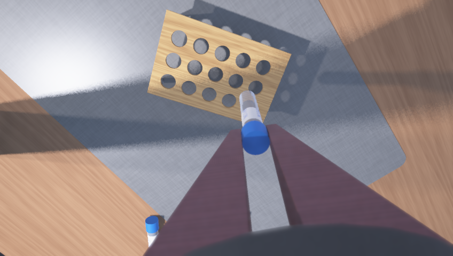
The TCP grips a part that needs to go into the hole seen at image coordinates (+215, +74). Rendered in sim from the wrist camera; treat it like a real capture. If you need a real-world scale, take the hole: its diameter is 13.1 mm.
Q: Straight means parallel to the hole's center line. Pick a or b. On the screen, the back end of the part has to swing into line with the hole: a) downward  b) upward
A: b
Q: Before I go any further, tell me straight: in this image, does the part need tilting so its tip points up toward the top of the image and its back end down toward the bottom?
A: No
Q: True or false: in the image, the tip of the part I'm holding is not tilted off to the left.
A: True
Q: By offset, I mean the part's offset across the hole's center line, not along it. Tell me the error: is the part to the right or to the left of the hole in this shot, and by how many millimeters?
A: To the right, 24.7 millimeters
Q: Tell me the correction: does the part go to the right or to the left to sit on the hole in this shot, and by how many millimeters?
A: To the left, 24.7 millimeters
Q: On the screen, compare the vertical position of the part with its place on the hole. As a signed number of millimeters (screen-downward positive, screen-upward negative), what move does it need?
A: -12.4 mm
